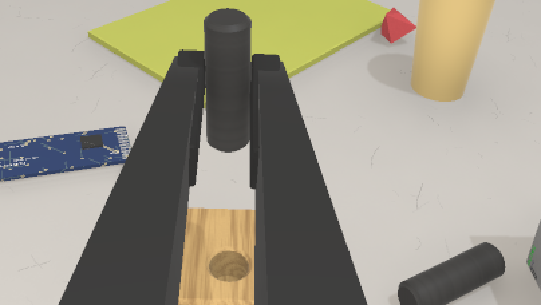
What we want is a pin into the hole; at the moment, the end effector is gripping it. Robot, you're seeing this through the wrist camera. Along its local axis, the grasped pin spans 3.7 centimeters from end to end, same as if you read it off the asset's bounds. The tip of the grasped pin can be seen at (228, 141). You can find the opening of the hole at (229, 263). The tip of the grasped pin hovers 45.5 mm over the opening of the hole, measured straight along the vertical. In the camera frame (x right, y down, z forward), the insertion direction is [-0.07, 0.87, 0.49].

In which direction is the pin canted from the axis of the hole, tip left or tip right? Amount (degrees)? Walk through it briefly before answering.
Tip at (228, 141)
30 mm back along its center line: (227, 42)
If it were straight, that would be at (233, 42)
The difference has a component of 6.0 px left
At about 4.13 px/mm, that's 6.0 / 4.13 = 1.5 mm
Its back end leans asin(1.5 / 30) = 3° that way, so its tip points right
Final answer: right, 3°
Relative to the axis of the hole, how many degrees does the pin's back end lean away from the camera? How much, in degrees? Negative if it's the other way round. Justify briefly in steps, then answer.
Tip at (228, 141)
30 mm back along its center line: (227, 42)
If it were straight, that would be at (233, 42)
The difference has a component of 0.1 px away from the camera
At about 2.03 px/mm, that's 0.1 / 2.03 = 0.0 mm
Its back end leans asin(0.0 / 30) = 0° that way
Final answer: 0
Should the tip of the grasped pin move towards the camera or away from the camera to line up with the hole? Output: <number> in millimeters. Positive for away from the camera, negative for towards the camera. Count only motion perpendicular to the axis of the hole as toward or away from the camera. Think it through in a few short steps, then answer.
Tip at (228, 141), hole at (229, 263)
Gap along the axis ≈ 45.5 mm
Pushed straight in, it lands at (221, 265)
Its miss has a component of 2.2 px towards the camera
Scale that way ≈ 2.59 px/mm
Offset = 2.2 / 2.59 = 0.8 mm
Final answer: +0.8
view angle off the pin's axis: 53°
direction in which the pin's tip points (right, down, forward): [-0.02, 0.87, 0.49]
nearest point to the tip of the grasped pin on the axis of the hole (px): (236, 140)
